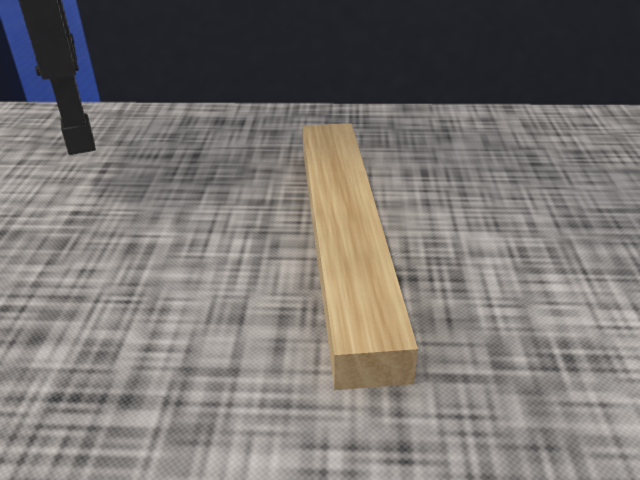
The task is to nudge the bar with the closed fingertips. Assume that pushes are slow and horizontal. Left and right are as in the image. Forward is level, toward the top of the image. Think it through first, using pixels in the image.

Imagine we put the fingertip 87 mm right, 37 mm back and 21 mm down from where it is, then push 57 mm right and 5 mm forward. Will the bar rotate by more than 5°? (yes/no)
Center of mass: [345, 224]
Path: [244, 217] to [359, 210]
Looking along the push, its line passes 16 mm left of the center of mass.
Pushing on the left turns it clockwise.
Answer: yes
